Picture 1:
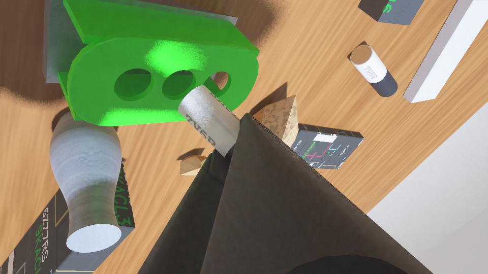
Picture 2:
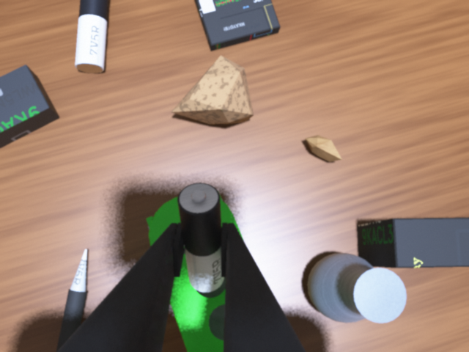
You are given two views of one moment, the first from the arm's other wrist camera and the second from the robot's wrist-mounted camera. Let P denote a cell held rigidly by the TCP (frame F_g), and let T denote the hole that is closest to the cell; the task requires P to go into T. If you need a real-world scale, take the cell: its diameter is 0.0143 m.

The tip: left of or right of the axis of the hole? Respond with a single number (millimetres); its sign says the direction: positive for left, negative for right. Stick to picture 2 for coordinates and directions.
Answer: 1.0
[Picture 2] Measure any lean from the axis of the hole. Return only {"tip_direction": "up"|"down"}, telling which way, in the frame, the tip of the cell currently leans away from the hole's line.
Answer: {"tip_direction": "down"}
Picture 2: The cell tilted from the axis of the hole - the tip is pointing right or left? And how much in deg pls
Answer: 0°
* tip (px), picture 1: [191, 98]
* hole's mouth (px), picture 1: [179, 85]
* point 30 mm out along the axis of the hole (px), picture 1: [214, 135]
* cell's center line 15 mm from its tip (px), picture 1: [218, 125]
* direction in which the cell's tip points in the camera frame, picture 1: [-0.71, -0.69, 0.16]
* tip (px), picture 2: [206, 277]
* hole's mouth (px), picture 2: [210, 280]
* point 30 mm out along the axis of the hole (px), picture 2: [206, 269]
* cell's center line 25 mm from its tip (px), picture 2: [203, 241]
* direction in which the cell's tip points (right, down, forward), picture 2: [0.01, 0.68, 0.73]
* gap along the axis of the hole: 9.9 mm
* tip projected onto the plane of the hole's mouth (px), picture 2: [207, 280]
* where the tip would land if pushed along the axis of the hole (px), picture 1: [180, 83]
